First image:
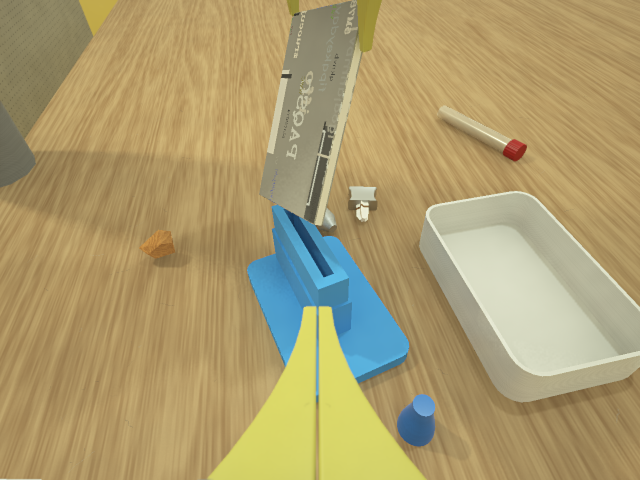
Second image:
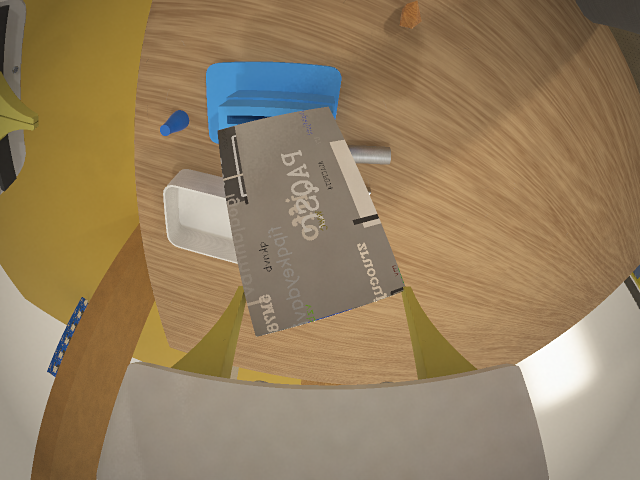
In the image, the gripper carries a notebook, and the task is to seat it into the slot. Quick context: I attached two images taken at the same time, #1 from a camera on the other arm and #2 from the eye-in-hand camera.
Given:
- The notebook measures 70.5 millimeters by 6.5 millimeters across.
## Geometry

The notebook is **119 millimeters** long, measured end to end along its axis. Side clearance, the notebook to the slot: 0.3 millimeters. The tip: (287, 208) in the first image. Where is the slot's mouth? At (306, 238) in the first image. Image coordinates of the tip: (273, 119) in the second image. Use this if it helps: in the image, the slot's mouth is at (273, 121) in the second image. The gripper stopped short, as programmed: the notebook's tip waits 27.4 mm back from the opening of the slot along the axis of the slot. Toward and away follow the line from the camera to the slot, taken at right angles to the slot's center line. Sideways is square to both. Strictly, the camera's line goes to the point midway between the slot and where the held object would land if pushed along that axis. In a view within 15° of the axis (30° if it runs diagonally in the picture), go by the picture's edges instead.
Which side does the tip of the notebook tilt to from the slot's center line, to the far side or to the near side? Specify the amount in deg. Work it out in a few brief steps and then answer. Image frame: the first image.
If it were straight, the notebook would be seen about 49° from end-on
It's seen about 79° from end-on
Its back end leans 79 - 49 = 30° to the far side, so its tip points to the near side
=> Near side, 30 degrees
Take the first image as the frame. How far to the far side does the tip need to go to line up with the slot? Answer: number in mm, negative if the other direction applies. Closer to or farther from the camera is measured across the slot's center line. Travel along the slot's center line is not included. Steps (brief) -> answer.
The first image: tip at (287, 208), slot at (306, 238)
The second image: tip at (273, 119), slot at (273, 121)
Let g be the gap along the axis, d the offset away from the first image's camera, and s the offset to the right in the first image
s ≈ -10.7 mm
In the first image it looks 20.2 mm out along the axis: 0.7 g + 0.72 d + 0.02 s = 20.2
In the second image it looks -0.2 mm across the axis (right is positive): 0.98 d + 0.19 s = -0.2
Solving: g = 27.2 mm, d = 1.9 mm
=> -1.9
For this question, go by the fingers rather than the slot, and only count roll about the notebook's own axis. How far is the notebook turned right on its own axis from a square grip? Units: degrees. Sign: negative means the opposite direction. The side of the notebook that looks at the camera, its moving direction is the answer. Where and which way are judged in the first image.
-5
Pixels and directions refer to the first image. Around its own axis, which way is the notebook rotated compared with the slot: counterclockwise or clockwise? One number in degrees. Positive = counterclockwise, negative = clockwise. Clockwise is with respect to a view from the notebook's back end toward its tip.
7
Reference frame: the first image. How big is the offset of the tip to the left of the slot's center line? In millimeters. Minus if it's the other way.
10.7
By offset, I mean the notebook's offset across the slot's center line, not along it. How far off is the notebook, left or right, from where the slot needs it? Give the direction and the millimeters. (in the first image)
10.7 mm left
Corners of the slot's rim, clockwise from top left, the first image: (283, 209), (292, 206), (334, 273), (323, 277)
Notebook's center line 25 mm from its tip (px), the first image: (295, 170)
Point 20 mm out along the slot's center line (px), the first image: (305, 217)
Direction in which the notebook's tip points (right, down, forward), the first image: [-0.21, 0.95, 0.24]
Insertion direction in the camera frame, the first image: [0.04, 0.71, 0.71]
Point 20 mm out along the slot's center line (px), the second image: (267, 129)
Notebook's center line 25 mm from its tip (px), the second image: (282, 148)
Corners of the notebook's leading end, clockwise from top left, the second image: (217, 130), (327, 106), (327, 113), (220, 136)
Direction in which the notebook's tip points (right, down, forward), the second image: [-0.29, -0.91, 0.30]
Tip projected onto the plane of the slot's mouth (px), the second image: (280, 109)
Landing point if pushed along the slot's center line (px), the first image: (290, 238)
